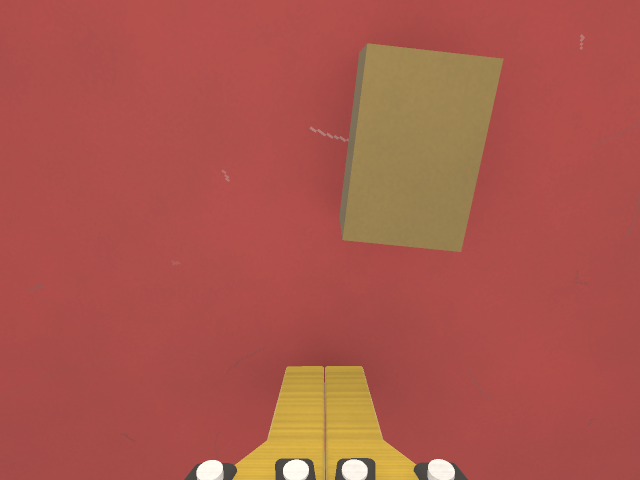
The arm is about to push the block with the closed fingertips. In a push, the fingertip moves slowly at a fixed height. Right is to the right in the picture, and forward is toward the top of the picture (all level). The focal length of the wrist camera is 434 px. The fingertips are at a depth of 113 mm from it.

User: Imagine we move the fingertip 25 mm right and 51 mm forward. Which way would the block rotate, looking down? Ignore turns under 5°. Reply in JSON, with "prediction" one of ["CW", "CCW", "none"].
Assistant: {"prediction": "CCW"}
